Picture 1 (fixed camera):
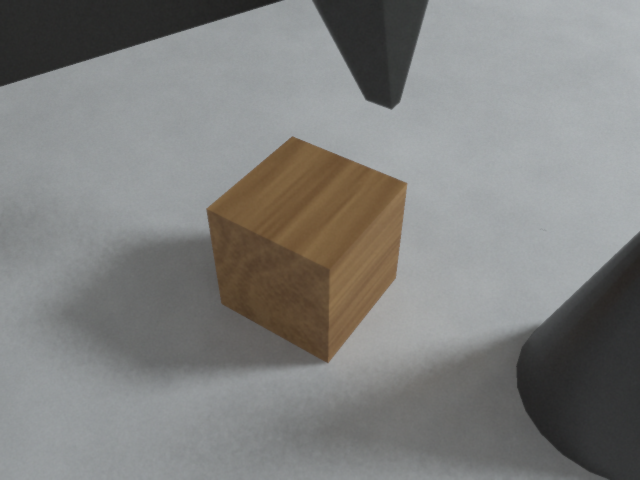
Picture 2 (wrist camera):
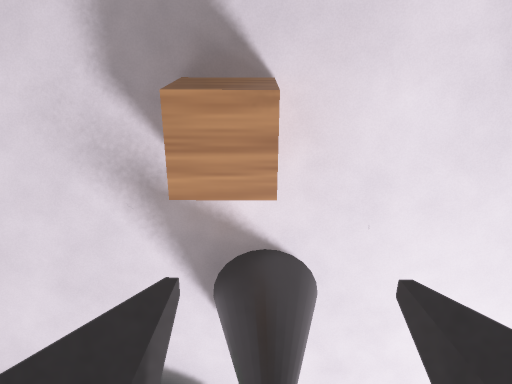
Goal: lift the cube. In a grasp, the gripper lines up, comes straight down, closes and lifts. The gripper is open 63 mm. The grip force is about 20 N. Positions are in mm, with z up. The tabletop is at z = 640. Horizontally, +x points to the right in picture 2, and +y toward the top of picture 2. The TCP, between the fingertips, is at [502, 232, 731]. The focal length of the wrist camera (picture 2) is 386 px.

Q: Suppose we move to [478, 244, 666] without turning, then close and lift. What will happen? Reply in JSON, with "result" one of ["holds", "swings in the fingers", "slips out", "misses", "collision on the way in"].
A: {"result": "holds"}

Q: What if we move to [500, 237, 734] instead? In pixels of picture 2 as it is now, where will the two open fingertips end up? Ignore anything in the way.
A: [169, 278] and [397, 281]

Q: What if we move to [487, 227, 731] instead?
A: [129, 299] and [343, 301]

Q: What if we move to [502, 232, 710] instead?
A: [190, 248] and [376, 250]

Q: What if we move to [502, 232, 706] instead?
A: [192, 242] and [372, 244]

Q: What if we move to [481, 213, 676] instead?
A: [157, 247] and [301, 248]

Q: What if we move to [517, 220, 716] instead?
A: [235, 289] and [422, 290]

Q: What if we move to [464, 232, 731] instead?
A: [50, 285] and [268, 287]
